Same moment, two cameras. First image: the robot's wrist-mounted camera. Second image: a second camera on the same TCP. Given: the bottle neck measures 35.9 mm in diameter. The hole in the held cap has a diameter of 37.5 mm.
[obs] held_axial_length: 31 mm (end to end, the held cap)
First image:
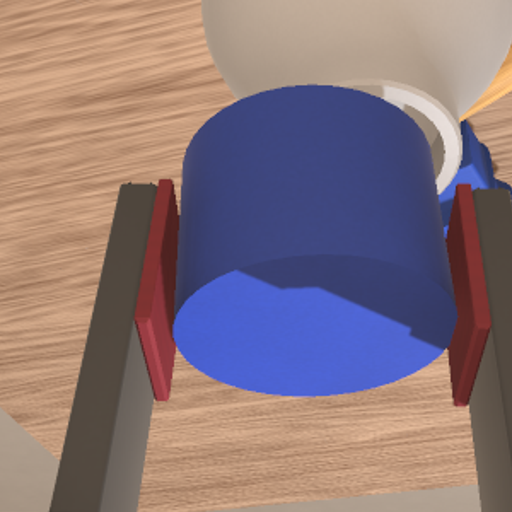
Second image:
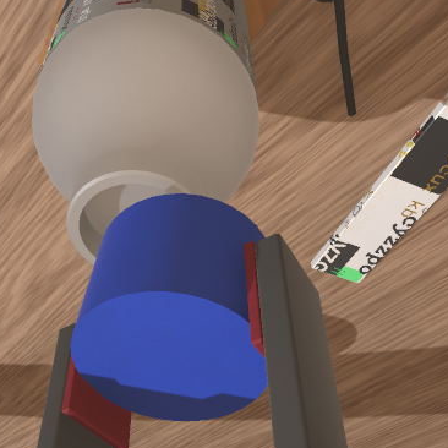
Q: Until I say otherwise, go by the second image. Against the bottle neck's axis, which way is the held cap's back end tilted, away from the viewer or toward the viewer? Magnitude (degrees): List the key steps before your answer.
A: Leading end at x=185, y=265
30 mm back along its center line: x=170, y=361
If it were straight, that would be at x=184, y=365
The difference has a component of 3.2 px toward the viewer
At about 2.85 px/mm, that's 3.2 / 2.85 = 1.1 mm
Its back end leans asin(1.1 / 30) = 2° that way, so its leading end points away from the viewer
Answer: 2° toward

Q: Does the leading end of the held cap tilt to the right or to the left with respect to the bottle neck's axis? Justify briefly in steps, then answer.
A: Leading end at x=185, y=265
30 mm back along its center line: x=170, y=361
If it were straight, that would be at x=184, y=365
The difference has a component of 14.1 px to the left
At about 4.78 px/mm, that's 14.1 / 4.78 = 2.9 mm
Its back end leans asin(2.9 / 30) = 6° that way, so its leading end points to the right
Answer: Right
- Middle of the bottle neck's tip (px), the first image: x=364, y=159
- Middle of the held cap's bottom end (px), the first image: x=307, y=174
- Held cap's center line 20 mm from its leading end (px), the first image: x=312, y=273
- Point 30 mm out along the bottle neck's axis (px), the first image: x=368, y=289
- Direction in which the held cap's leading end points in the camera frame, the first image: [-0.03, -0.82, 0.57]
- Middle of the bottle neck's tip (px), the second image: x=136, y=231
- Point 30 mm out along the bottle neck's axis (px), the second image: x=128, y=320
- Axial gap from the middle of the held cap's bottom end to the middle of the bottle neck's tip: 11.6 mm
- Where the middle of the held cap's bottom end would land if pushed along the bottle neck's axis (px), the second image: x=186, y=234
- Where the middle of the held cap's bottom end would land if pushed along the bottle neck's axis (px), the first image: x=308, y=128

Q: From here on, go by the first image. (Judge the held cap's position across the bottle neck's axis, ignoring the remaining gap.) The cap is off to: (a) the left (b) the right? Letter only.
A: a
